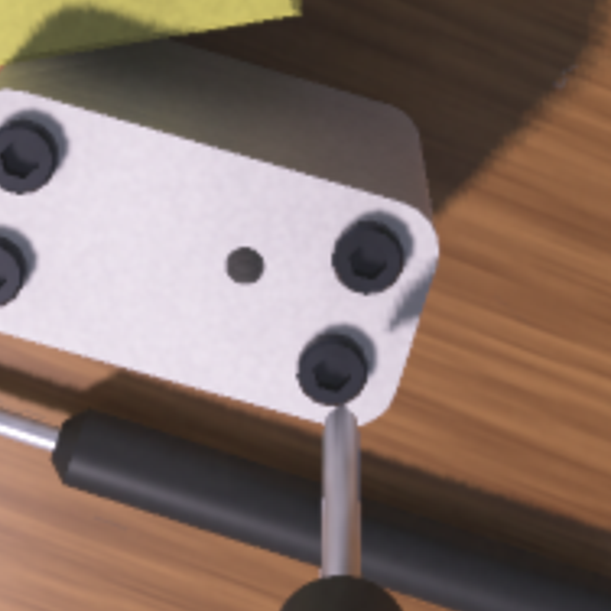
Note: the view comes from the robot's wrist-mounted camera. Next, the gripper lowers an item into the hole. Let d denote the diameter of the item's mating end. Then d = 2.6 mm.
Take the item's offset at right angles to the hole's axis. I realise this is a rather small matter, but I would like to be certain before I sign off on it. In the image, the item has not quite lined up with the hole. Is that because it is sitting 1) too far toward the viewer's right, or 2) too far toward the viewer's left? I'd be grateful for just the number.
1
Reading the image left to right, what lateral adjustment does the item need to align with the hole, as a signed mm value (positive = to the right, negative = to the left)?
-8 mm
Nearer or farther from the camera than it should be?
farther
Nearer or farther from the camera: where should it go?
nearer
